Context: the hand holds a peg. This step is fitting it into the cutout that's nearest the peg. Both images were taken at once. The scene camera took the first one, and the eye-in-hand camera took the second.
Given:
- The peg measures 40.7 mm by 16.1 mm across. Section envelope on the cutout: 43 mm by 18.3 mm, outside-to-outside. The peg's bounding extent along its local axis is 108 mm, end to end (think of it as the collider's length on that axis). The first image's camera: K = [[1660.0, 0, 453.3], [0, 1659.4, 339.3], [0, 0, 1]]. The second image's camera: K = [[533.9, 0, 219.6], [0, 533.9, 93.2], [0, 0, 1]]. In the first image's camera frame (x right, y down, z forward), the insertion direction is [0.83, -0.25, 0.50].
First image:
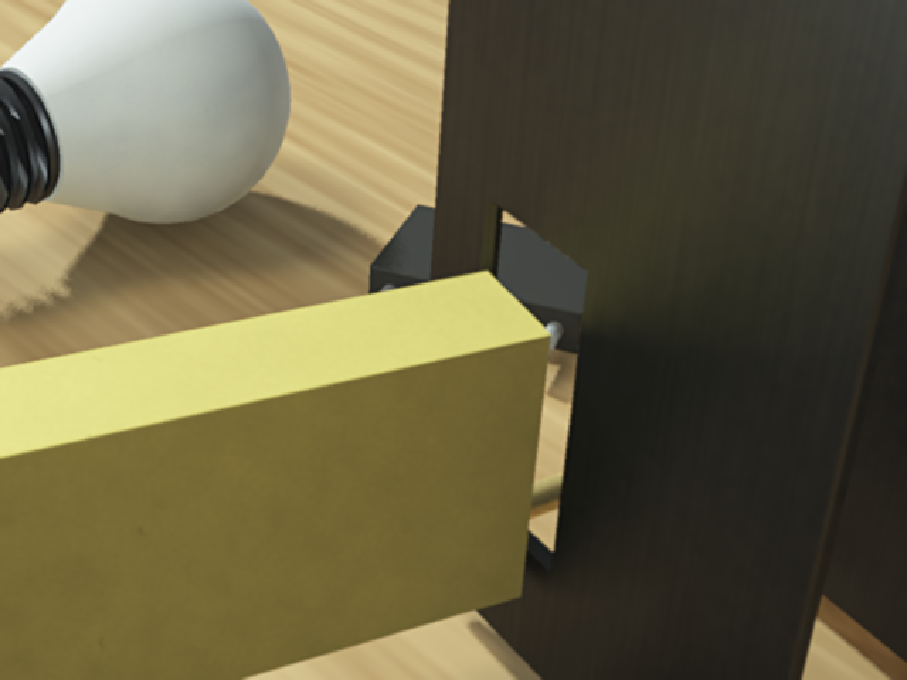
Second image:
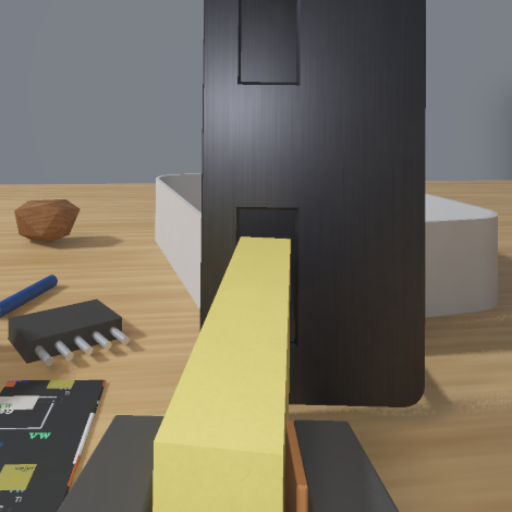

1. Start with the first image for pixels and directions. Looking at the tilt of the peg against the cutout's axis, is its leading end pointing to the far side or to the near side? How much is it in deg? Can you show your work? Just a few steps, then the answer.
Leading end at (504, 437)
50 mm back along its center line: (127, 531)
If it were straight, that would be at (145, 561)
The difference has a component of 11.1 px to the far side
At about 2.7 px/mm, that's 11.1 / 2.7 = 4.1 mm
Its tail end leans asin(4.1 / 50) = 5° that way, so its leading end points to the near side
So: near side, 5°

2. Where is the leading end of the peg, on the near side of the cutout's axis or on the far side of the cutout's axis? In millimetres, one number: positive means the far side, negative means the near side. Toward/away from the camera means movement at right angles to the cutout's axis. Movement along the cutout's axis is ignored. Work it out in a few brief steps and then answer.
The first image: leading end at (504, 437), cutout at (519, 389)
The second image: leading end at (264, 301), cutout at (266, 276)
Let g be the gap along the axis, d the offset away from the first image's camera, and s the offset downward in the first image
s ≈ 5.2 mm
In the first image it looks 3.8 mm out along the axis: 0.85 g + 0.52 d - 0.01 s = 3.8
In the second image it looks -2.1 mm across the axis (right is positive): -0.87 d + 0.5 s = -2.1
Solving: g = 1.2 mm, d = 5.4 mm
So: 5.4

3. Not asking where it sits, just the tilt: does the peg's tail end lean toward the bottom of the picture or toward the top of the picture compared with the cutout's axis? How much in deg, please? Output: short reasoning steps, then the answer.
Leading end at (504, 437)
50 mm back along its center line: (127, 531)
If it were straight, that would be at (145, 561)
The difference has a component of 33.8 px toward the top of the picture
At about 8.73 px/mm, that's 33.8 / 8.73 = 3.9 mm
Its tail end leans asin(3.9 / 50) = 4° that way, so its leading end points toward the bottom of the picture
So: up, 4°
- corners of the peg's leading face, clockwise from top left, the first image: (487, 271), (551, 334), (520, 596), (464, 525)
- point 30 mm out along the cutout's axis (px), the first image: (312, 457)
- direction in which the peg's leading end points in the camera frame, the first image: [0.89, -0.19, 0.42]
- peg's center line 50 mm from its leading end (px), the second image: (252, 379)
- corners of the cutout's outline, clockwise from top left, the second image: (239, 209), (295, 210), (294, 344), (237, 343)
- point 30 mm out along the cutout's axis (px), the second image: (273, 312)
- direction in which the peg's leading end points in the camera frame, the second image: [0.14, 0.03, 0.99]
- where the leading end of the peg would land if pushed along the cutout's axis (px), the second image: (264, 300)
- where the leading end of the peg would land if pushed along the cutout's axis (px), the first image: (511, 435)

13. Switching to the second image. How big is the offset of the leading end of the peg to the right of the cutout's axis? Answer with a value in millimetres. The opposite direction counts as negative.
-2.0

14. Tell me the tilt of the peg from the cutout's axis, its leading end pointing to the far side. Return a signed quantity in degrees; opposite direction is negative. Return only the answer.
1

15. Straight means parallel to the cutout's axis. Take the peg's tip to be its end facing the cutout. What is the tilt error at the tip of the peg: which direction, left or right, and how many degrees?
Right, 6°

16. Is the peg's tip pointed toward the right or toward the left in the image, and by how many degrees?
Toward the right, 6°
